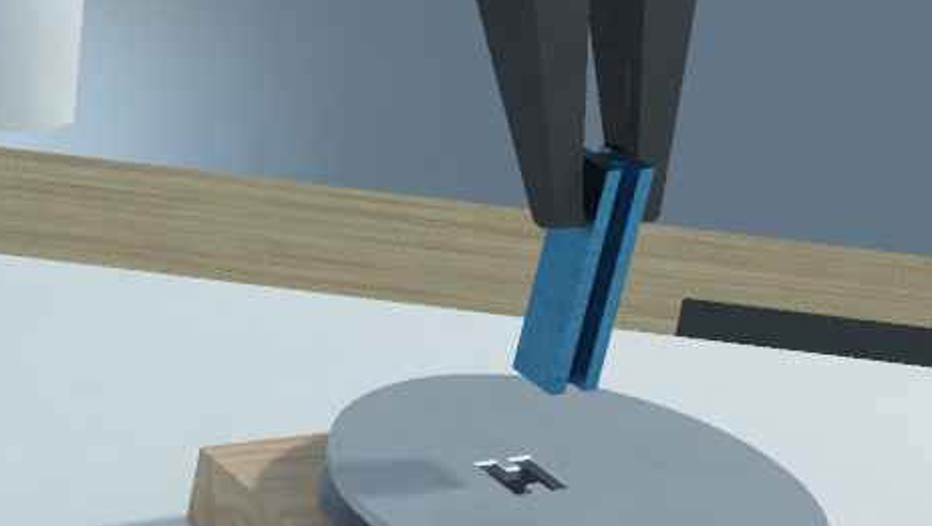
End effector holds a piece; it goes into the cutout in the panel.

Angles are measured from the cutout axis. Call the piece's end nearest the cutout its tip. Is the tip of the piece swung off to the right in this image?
No.
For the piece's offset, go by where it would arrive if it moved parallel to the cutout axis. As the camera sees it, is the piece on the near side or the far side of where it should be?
the far side
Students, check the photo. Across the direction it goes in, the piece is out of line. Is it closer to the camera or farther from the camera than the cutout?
Farther
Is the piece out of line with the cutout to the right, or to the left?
right
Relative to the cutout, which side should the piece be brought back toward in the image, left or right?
Left
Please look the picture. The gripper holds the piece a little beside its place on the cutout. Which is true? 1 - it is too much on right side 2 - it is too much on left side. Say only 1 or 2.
1
